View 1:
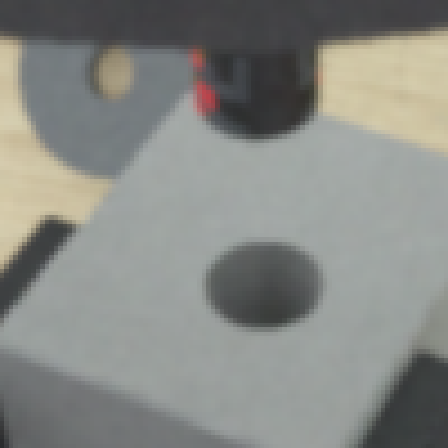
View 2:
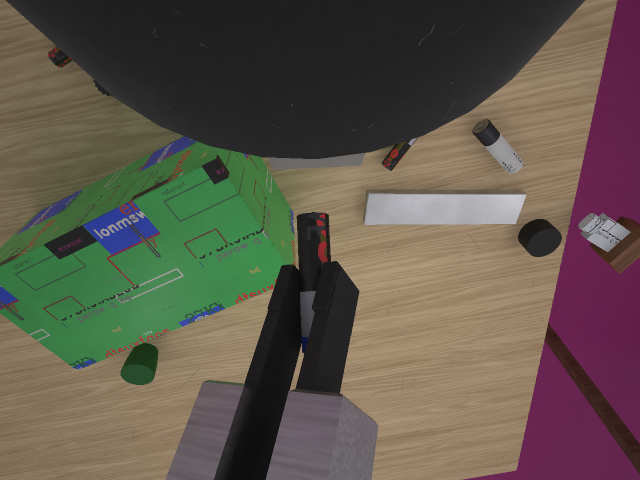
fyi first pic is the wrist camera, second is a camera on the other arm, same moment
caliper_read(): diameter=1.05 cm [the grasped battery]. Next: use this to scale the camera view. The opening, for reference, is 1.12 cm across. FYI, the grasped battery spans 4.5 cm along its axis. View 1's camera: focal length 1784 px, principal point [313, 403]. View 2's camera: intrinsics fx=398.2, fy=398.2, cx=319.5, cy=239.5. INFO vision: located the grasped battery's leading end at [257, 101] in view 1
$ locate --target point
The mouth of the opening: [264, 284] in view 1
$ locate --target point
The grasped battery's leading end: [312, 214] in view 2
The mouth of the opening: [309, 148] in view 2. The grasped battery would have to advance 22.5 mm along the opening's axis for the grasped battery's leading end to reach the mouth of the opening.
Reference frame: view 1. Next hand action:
It's lined up and straight, so push it straight in.
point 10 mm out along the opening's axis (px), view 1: [261, 207]
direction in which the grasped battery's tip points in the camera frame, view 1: [0.00, 0.63, 0.78]
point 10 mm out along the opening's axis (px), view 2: [310, 177]
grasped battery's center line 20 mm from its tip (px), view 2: [315, 276]
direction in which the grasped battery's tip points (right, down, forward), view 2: [-0.05, -0.99, 0.10]
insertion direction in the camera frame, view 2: [-0.05, -0.99, 0.10]
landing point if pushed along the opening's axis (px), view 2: [309, 148]
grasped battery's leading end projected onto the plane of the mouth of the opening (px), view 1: [264, 284]
